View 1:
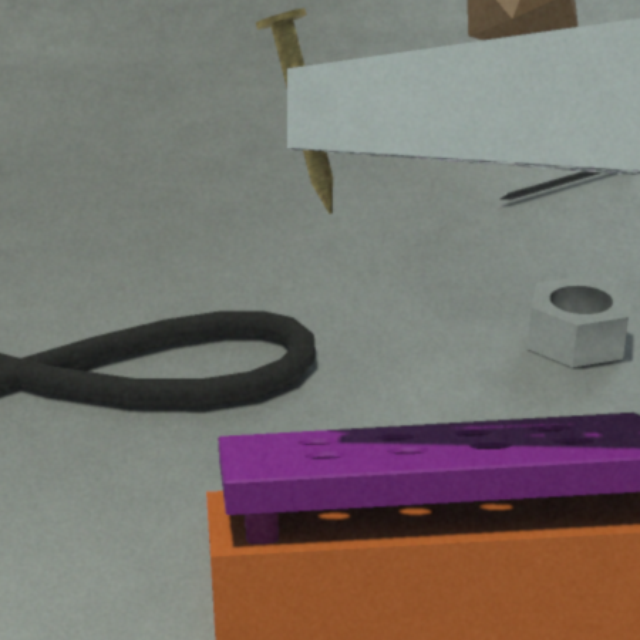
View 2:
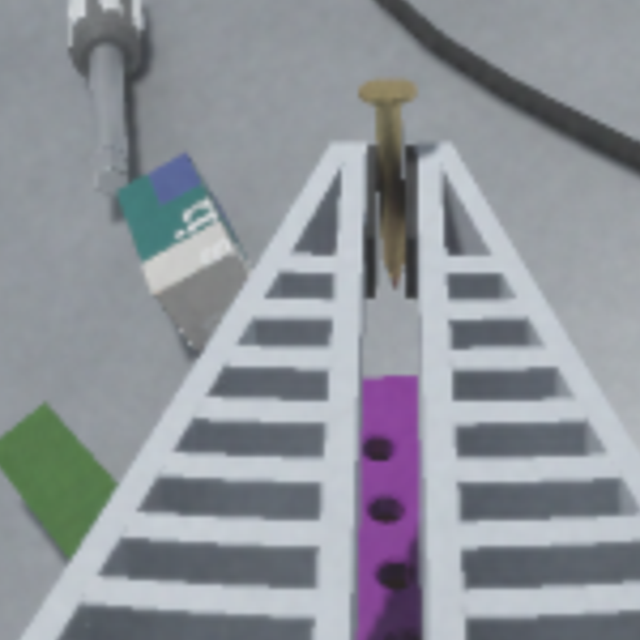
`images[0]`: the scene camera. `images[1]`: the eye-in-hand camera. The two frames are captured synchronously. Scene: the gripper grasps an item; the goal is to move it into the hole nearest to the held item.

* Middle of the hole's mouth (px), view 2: (378, 446)
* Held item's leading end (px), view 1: (330, 213)
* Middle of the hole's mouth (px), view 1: (325, 455)
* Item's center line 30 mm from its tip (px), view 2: (388, 97)
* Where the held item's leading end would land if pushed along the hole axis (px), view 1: (341, 453)
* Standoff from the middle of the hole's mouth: 38 mm
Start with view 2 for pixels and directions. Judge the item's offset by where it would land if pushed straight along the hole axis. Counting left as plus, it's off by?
-1 mm
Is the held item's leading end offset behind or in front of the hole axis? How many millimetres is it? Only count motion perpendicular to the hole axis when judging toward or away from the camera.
In front, 3 mm
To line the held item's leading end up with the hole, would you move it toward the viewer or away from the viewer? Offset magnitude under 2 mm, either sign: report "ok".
Away
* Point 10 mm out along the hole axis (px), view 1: (322, 393)
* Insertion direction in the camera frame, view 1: [0.06, 0.99, 0.12]
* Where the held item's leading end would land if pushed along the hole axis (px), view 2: (386, 458)
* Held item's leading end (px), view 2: (395, 288)
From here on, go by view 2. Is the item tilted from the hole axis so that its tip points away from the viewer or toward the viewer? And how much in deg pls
Toward, 12°
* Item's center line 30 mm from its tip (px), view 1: (282, 24)
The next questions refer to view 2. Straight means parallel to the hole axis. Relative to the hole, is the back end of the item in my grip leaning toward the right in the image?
No
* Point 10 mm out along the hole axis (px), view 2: (380, 406)
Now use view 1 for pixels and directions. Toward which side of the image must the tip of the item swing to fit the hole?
Left
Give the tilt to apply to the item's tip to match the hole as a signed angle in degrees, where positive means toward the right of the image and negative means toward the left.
-12°
